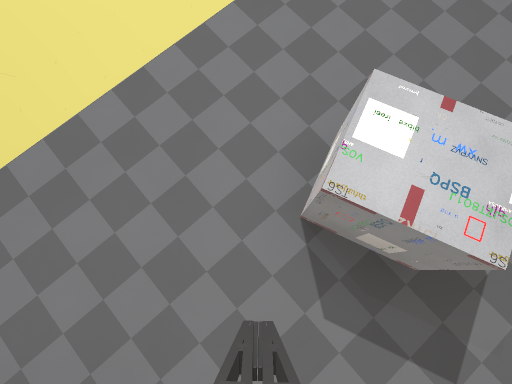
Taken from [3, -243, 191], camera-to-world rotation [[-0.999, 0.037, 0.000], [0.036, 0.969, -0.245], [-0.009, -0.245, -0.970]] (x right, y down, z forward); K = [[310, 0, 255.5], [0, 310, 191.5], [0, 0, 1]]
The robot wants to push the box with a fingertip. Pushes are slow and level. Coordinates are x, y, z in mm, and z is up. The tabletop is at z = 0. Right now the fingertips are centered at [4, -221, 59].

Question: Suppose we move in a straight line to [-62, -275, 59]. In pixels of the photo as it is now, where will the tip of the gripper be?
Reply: [403, 189]

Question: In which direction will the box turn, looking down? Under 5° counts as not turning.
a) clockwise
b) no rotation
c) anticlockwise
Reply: b

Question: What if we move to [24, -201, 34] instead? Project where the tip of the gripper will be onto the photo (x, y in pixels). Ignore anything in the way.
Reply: [215, 365]

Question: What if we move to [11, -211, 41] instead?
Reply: [244, 344]

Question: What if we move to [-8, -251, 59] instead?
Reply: [284, 247]

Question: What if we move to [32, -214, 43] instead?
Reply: [194, 338]
